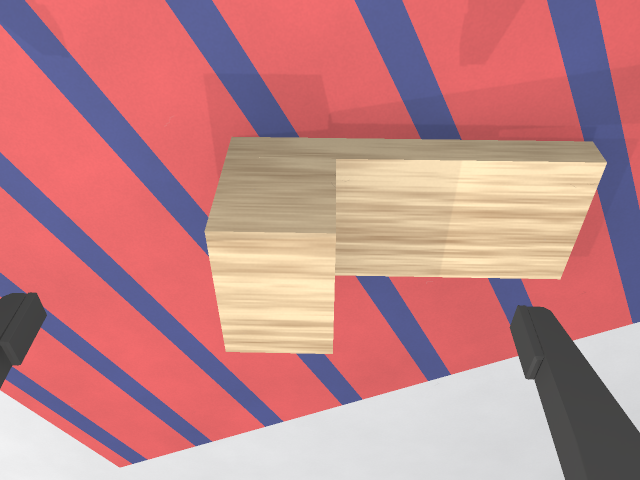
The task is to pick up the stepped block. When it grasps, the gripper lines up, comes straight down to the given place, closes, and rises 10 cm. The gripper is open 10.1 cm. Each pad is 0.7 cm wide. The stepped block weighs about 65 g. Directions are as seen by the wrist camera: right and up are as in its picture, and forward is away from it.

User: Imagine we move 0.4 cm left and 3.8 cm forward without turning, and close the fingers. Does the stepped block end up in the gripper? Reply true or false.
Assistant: true

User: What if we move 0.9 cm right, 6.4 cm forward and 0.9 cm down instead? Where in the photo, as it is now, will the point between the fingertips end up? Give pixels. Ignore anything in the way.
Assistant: [320, 311]

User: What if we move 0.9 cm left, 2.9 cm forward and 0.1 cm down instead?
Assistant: [251, 297]

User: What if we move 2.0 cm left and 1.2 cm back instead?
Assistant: [166, 317]

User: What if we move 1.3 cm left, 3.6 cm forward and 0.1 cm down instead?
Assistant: [241, 296]

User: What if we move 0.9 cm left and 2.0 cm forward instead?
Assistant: [247, 299]

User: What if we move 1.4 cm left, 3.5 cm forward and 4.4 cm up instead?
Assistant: [237, 135]

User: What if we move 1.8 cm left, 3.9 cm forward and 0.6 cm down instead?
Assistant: [223, 314]
